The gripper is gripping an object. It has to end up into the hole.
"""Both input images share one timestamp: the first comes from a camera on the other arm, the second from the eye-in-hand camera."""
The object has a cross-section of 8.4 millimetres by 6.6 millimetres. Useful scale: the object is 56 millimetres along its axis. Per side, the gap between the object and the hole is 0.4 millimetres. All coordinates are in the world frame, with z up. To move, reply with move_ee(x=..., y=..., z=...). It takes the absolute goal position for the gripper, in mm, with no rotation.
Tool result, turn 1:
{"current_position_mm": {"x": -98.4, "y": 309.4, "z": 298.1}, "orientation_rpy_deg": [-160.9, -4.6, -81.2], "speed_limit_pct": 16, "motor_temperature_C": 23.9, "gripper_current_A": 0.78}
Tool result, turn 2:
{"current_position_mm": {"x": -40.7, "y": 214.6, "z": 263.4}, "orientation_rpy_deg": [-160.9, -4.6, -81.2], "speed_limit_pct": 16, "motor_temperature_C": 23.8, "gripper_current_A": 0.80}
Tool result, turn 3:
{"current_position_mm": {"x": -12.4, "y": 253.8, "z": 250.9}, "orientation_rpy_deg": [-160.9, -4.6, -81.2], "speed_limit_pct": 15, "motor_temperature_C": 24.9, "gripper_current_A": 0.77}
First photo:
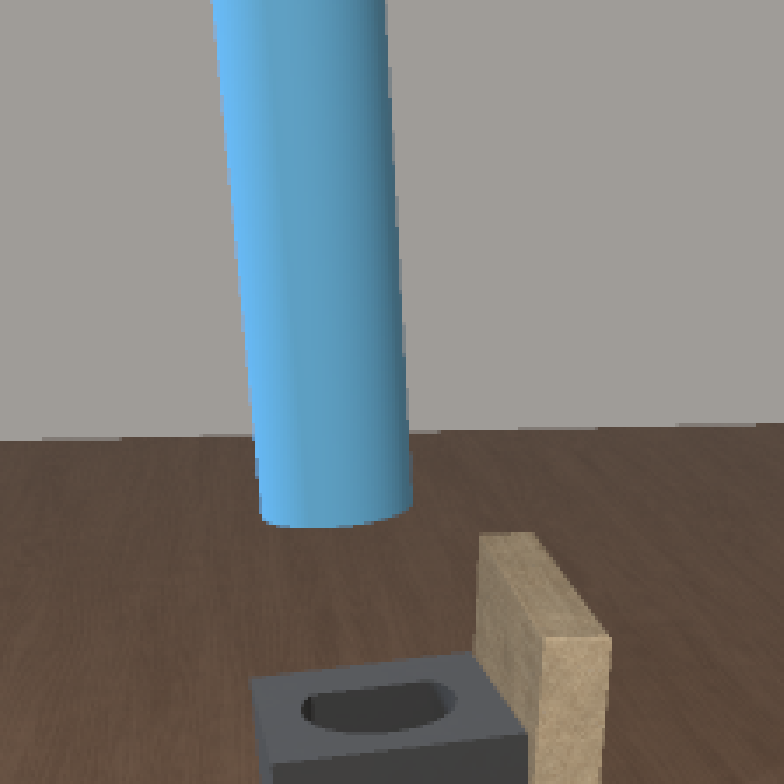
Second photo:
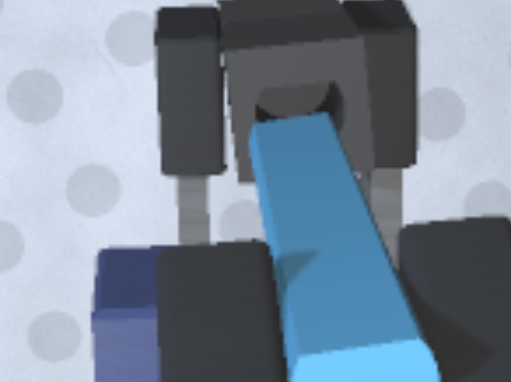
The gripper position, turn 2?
{"x": -40.7, "y": 214.6, "z": 263.4}
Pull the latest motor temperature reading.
24.9 C
